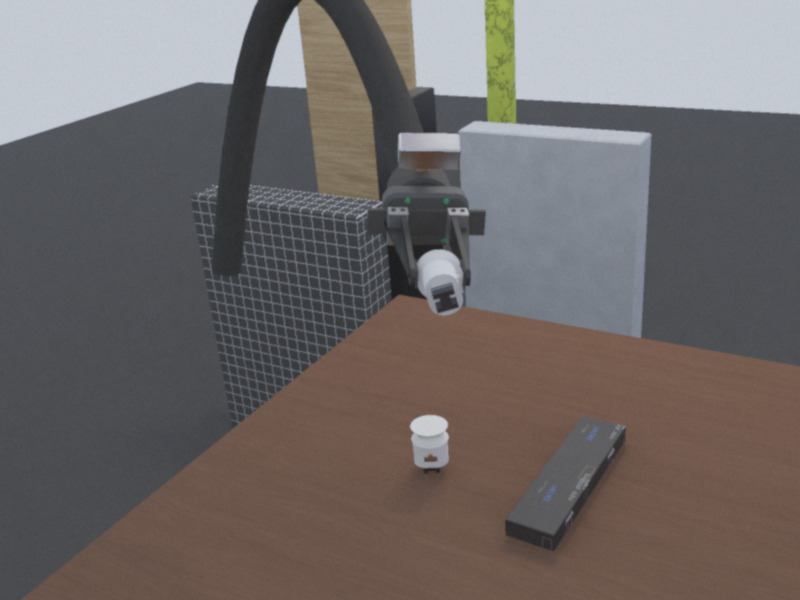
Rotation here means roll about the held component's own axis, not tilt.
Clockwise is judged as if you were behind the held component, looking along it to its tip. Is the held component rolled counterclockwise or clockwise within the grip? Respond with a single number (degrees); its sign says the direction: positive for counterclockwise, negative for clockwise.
-18

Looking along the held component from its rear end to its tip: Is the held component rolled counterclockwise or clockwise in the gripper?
Clockwise

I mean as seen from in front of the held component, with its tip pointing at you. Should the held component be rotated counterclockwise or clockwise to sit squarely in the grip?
Clockwise
